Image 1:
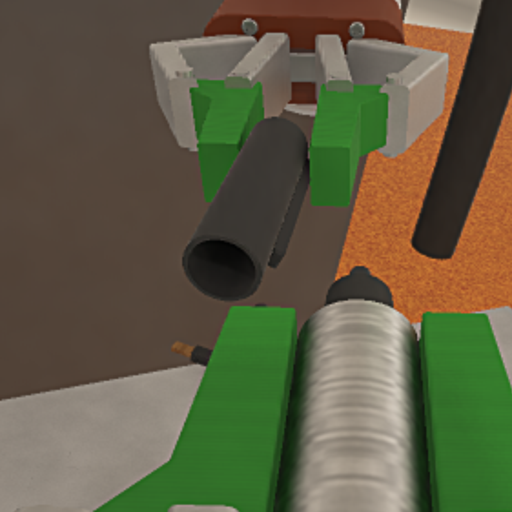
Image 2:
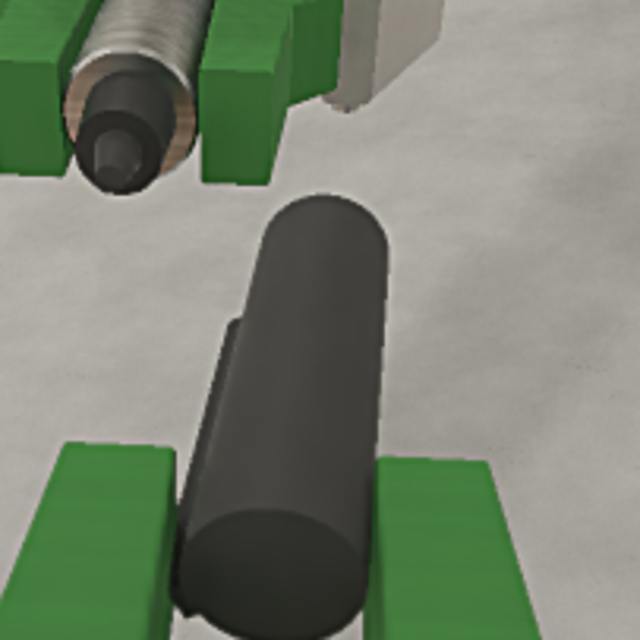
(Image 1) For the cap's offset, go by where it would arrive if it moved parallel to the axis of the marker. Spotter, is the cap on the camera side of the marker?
No
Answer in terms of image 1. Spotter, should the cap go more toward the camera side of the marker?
Yes
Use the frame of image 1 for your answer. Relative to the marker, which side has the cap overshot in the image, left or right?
Left
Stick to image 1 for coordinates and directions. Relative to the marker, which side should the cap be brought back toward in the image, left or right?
Right
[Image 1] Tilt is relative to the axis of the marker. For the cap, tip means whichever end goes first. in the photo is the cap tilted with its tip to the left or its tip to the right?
left
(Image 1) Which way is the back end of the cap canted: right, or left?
It's canted right.
